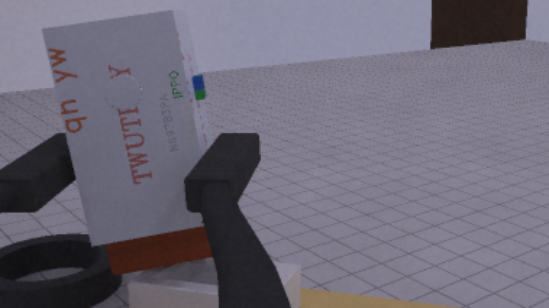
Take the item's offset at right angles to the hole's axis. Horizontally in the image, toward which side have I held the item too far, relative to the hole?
The left.
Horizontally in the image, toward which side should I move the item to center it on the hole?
The right.
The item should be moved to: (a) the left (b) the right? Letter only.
b
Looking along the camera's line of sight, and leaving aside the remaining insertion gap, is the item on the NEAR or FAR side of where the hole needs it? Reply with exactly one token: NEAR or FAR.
FAR
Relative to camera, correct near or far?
Near
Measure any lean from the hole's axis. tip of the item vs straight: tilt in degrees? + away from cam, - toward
-5.7°
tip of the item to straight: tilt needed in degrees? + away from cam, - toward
+5.7°
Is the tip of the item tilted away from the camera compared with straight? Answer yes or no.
no
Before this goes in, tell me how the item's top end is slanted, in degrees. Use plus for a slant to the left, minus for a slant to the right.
+8.2°
